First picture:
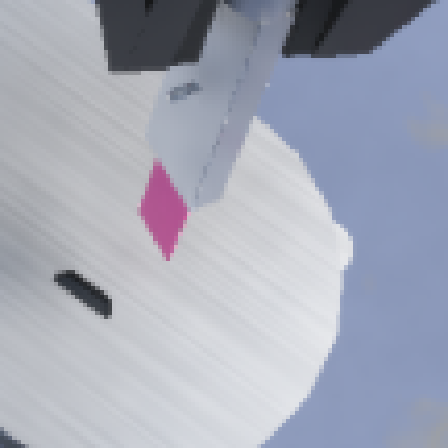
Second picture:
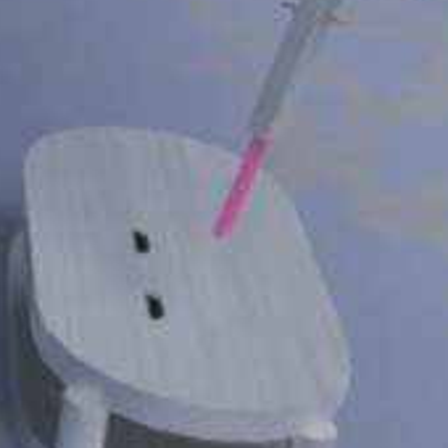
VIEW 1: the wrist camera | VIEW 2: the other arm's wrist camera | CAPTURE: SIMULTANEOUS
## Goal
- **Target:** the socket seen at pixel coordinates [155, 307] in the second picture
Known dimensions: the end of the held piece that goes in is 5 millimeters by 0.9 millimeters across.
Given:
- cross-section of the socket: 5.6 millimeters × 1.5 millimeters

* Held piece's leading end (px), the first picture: x=157, y=235
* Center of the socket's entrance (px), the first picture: x=85, y=291
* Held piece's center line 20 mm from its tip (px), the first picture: x=198, y=120
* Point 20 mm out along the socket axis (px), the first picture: x=105, y=255
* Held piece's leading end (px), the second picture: x=221, y=234
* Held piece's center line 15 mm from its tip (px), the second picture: x=273, y=111
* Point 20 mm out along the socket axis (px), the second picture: x=183, y=143
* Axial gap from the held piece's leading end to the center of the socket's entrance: 10.9 mm
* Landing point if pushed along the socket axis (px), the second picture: x=205, y=323
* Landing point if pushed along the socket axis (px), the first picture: x=143, y=256

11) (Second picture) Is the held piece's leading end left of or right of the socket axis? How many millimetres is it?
5.8 mm right

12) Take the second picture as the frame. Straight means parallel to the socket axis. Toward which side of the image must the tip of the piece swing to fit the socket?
Right

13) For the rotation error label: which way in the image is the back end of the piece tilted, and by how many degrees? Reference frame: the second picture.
Right, 12°

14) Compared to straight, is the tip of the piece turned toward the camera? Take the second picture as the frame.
Yes

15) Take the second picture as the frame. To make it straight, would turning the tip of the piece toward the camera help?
No

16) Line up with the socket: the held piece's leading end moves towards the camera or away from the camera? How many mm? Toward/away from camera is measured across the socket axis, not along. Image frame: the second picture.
1.1 mm away

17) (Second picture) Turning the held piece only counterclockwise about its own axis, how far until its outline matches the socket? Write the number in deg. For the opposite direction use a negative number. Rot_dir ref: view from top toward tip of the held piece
29
